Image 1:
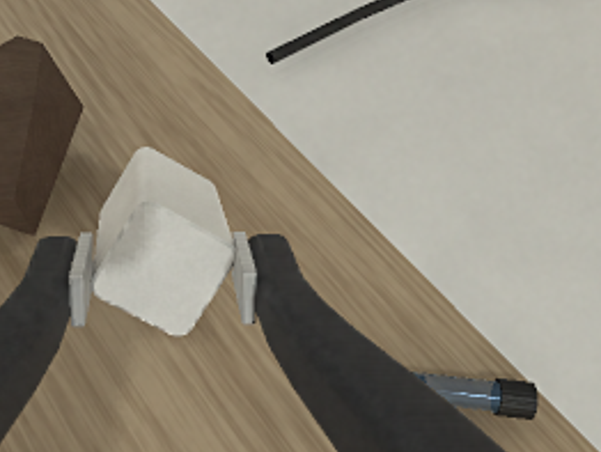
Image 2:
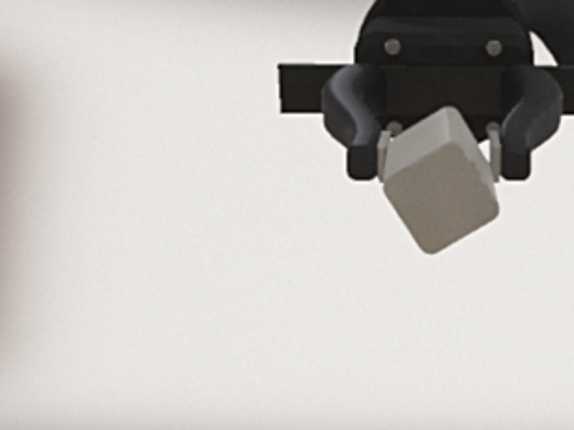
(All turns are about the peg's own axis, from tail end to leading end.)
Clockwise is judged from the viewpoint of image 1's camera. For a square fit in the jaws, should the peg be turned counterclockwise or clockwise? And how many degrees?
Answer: counterclockwise, 31 deg

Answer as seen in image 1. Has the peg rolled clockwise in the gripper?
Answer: yes

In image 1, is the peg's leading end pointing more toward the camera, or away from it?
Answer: away

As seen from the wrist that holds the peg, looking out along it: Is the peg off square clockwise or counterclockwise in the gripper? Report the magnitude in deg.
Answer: clockwise, 31 deg
